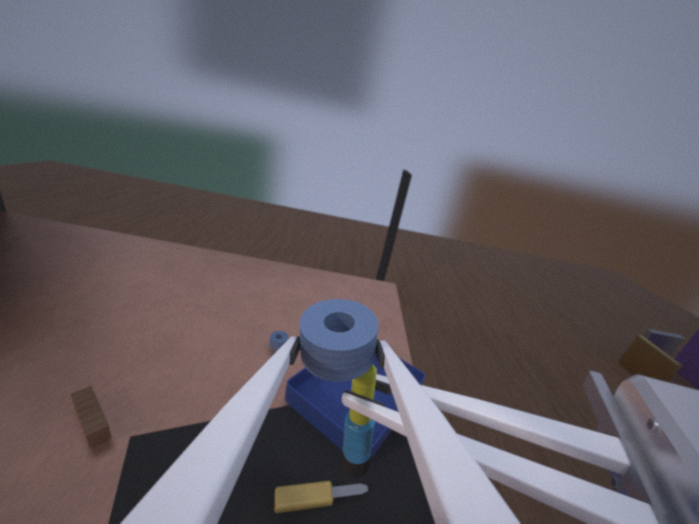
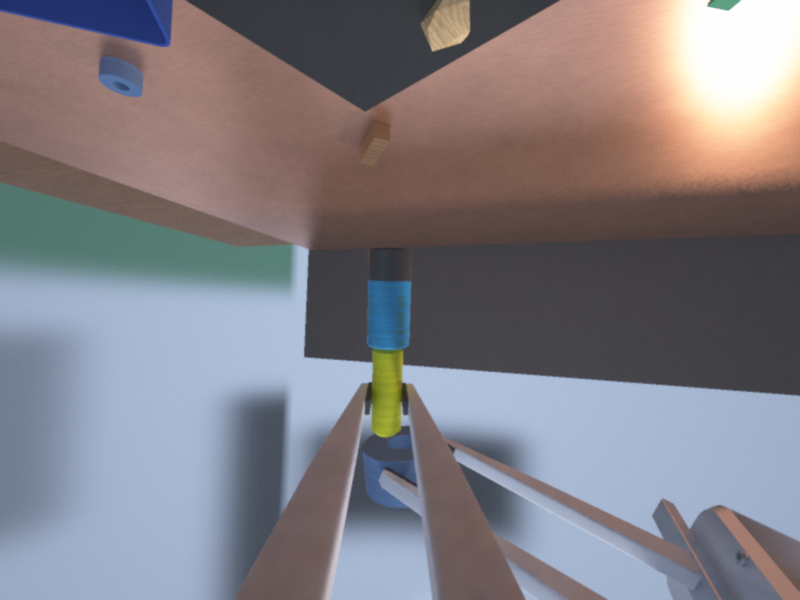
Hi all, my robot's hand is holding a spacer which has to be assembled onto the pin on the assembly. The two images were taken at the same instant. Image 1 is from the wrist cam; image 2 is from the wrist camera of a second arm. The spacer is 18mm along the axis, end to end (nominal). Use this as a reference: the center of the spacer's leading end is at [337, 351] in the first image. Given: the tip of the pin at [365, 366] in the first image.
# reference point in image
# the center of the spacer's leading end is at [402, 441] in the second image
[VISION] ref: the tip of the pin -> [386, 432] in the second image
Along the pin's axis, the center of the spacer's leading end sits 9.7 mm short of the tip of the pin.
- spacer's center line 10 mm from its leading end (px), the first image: [338, 335]
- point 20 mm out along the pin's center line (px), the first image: [368, 332]
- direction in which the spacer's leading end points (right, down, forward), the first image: [-0.07, 0.87, 0.50]
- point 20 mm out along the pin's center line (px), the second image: [384, 481]
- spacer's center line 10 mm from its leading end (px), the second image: [404, 464]
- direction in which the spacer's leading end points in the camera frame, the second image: [-0.09, -0.99, -0.06]
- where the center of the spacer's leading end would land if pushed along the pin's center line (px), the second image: [403, 419]
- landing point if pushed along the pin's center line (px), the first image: [336, 368]

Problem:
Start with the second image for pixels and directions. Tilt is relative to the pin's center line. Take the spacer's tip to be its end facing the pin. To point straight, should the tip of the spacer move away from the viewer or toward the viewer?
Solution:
toward

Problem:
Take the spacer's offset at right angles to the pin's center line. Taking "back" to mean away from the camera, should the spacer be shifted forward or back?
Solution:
forward

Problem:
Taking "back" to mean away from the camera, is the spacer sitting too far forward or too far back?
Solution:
too far back

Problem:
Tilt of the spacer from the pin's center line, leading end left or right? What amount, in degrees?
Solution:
left, 7°

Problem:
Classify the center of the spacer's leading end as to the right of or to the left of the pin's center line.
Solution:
right

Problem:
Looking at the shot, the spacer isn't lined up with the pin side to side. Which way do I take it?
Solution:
Left

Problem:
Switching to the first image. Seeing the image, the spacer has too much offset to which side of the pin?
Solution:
The left

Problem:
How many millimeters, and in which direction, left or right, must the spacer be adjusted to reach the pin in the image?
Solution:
14 mm, right

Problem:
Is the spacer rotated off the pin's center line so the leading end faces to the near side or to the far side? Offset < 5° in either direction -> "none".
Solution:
far side
